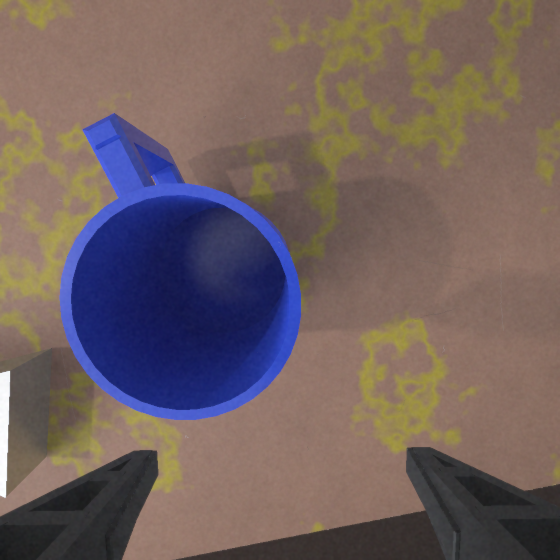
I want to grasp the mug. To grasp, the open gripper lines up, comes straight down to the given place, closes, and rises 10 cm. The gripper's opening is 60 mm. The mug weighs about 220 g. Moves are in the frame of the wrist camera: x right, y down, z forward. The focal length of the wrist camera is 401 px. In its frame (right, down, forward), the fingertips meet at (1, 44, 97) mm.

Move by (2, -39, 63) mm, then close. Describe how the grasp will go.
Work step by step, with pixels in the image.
Open fingertips: (211, 292) and (361, 290)
Their height above the table: 63 mm
Way in: clear.
The fingers overlap it by 35 mm from their tips.
Width at the pads: 4 mm
Once gripped, the pads press on it head-on.
Weight: about 220 g
Center of mass: (204, 268), 39 mm horizontally from the middle of where it's gripped
The pads can hold that.
Answer: It's held firmly, and lifts cleanly.

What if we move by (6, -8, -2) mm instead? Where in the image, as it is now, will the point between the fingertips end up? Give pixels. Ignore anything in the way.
(308, 430)

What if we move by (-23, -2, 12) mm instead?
(199, 434)
